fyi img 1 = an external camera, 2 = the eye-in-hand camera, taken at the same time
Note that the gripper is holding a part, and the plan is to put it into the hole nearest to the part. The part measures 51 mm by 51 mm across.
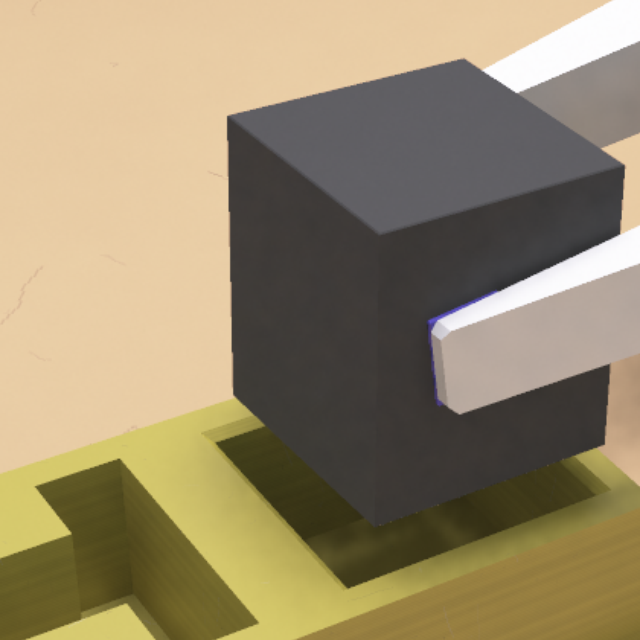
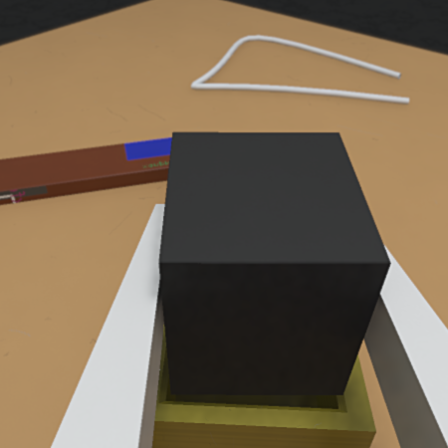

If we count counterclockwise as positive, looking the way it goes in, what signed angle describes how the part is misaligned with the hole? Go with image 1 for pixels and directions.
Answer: 3°
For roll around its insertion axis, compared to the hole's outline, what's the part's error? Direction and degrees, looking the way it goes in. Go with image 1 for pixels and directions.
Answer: Counterclockwise 3°
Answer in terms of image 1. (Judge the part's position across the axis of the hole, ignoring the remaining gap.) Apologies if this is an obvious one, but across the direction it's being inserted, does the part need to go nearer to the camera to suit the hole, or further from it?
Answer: nearer
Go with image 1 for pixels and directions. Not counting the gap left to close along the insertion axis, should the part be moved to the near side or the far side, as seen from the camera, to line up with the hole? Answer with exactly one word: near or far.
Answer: near
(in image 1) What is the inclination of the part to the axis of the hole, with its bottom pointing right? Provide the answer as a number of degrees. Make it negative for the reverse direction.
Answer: -2
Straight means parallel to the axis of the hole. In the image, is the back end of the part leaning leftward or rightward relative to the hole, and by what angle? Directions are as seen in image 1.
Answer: Rightward, 2°
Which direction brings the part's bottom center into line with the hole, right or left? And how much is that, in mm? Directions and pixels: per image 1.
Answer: 2.8 mm left
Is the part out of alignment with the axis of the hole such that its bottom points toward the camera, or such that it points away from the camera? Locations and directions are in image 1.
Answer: Toward
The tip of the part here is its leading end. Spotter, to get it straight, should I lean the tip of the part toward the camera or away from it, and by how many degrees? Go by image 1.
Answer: Away from the camera, 2°
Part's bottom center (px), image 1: (417,421)
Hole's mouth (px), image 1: (403,461)
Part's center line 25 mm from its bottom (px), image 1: (420,307)
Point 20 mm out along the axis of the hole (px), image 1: (401,374)
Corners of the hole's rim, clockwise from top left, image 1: (214,434), (452,355), (597,487), (347,581)
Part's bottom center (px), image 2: (250,319)
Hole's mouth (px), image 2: (249,326)
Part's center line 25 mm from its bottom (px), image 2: (255,272)
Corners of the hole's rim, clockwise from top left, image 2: (181,266), (315,271), (339,405), (165,397)
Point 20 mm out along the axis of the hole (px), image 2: (252,289)
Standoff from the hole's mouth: 8.3 mm
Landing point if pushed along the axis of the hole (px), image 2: (249,334)
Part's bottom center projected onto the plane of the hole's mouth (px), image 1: (418,456)
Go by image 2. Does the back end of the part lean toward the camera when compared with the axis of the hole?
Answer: Yes
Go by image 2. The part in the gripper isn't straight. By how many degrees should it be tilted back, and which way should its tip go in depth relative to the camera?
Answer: 3°, tip toward the camera
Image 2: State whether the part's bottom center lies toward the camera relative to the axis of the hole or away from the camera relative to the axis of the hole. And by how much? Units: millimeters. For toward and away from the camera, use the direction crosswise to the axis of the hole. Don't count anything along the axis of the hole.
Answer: 3.2 mm toward
